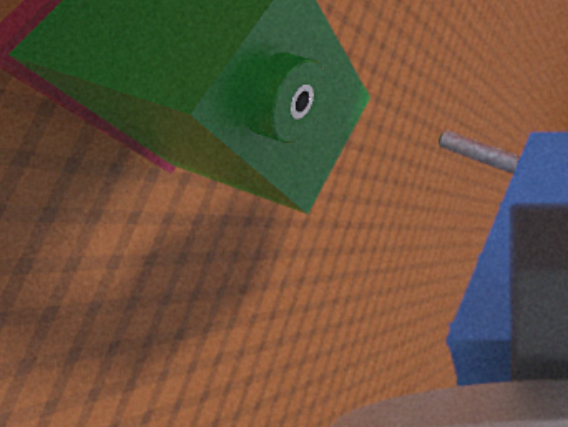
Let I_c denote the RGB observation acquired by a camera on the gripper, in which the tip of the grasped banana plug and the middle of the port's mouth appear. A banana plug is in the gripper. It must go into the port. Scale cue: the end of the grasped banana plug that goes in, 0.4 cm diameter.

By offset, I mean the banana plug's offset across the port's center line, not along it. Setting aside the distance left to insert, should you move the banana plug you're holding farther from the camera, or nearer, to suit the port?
Nearer
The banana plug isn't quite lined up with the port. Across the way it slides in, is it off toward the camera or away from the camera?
away
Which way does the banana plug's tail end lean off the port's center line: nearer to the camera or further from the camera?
Further
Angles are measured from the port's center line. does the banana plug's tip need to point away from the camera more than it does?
yes
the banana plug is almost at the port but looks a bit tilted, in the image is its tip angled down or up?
its tip is angled up.
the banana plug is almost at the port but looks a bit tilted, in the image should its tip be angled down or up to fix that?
its tip should be angled down.
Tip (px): (440, 137)
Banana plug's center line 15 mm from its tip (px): (506, 161)
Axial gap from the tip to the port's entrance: 27.3 mm
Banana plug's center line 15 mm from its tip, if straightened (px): (506, 157)
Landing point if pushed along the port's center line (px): (330, 105)
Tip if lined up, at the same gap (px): (421, 137)
